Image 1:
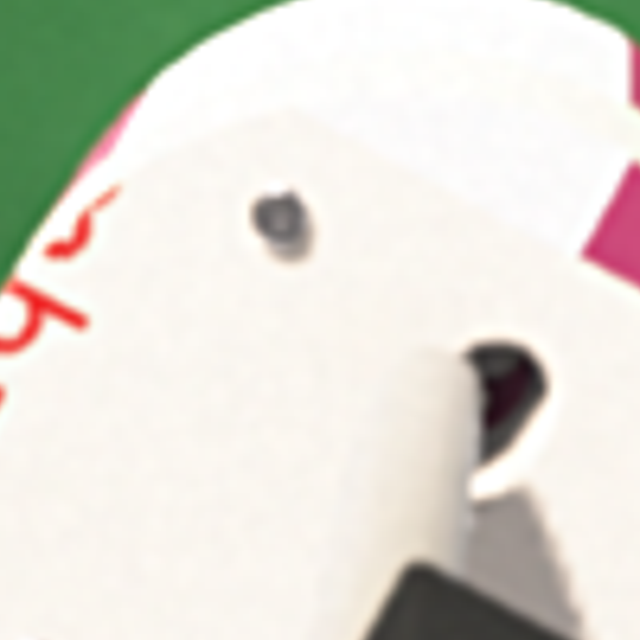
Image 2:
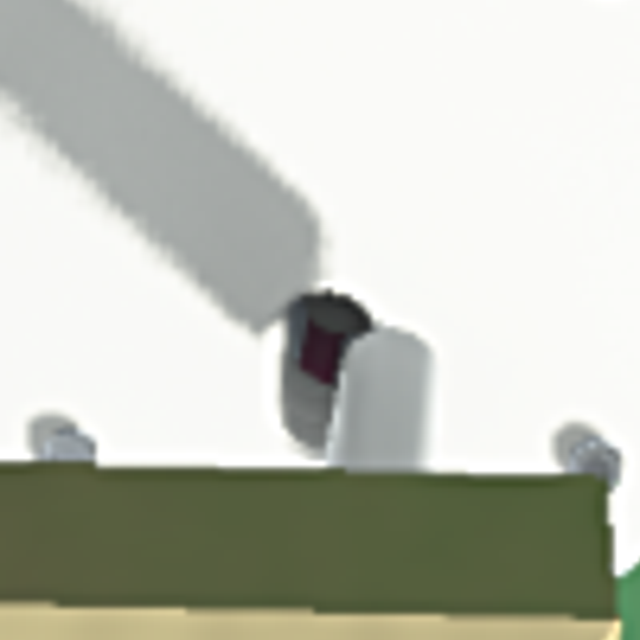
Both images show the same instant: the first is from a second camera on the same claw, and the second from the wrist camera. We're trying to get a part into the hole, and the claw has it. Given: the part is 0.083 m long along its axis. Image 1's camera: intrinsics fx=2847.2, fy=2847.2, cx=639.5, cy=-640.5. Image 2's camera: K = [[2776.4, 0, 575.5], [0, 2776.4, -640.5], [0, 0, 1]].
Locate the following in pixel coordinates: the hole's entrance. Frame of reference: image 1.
(483, 423)
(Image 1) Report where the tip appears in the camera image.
(415, 424)
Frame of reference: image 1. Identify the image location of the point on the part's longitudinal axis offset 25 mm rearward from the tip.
(391, 568)
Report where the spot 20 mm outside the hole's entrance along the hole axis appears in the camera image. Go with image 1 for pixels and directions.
(472, 532)
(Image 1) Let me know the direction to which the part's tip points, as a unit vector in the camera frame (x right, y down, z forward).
[-0.02, 0.00, 1.00]
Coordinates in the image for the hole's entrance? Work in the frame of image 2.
(325, 372)
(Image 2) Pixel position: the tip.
(390, 406)
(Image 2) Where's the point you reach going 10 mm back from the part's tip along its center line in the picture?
(383, 459)
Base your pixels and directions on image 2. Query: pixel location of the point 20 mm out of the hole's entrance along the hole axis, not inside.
(304, 475)
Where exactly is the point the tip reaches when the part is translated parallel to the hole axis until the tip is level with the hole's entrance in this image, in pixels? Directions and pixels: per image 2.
(394, 373)
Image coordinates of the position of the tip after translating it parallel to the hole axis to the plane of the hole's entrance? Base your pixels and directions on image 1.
(420, 390)
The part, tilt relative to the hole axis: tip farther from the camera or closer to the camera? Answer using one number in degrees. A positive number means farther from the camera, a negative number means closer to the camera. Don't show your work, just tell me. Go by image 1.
0.0
